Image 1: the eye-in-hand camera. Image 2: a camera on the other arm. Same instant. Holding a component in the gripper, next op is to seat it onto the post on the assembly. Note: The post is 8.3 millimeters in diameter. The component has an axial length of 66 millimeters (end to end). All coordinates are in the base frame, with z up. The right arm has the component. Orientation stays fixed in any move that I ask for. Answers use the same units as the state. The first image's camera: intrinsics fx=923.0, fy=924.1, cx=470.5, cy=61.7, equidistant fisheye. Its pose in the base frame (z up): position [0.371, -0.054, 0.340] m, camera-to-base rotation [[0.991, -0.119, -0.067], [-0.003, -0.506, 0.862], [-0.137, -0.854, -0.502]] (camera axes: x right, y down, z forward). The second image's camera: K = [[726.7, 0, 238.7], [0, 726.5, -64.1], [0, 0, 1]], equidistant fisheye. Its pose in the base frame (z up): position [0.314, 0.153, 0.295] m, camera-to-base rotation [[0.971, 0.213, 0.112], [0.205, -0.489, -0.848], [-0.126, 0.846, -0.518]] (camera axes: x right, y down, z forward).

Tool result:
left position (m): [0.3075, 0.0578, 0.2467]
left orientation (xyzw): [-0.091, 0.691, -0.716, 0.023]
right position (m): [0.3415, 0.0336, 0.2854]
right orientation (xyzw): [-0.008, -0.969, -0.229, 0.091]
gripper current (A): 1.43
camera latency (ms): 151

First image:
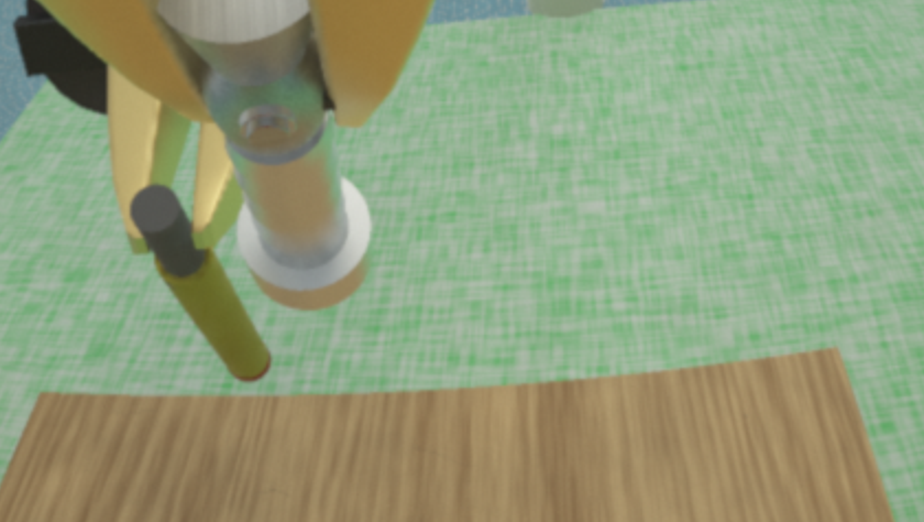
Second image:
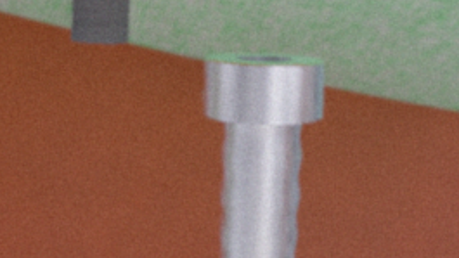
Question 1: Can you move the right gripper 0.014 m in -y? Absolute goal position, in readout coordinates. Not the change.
[0.3415, 0.0196, 0.2854]
